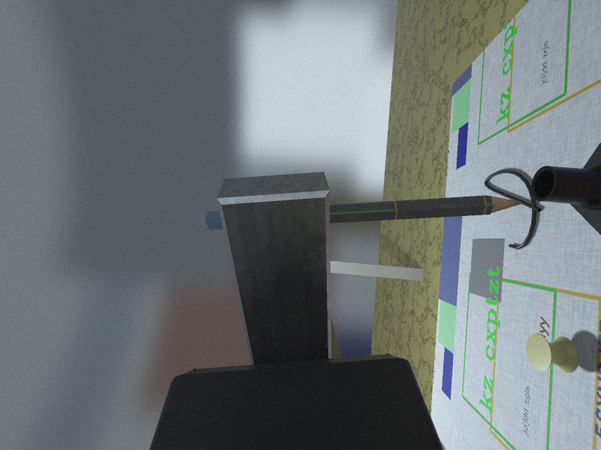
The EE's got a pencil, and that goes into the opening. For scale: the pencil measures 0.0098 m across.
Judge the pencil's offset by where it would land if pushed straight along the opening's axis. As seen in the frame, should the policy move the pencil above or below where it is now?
Above
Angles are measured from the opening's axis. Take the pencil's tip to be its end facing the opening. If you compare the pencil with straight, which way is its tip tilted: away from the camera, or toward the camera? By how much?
Toward the camera, 4 degrees
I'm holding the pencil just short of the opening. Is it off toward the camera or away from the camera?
It's off toward the camera.
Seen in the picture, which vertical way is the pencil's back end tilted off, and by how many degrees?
Down, 9°
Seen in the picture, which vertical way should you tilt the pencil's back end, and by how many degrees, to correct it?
Up, 9°
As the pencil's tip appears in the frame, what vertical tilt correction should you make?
Tip tilted down
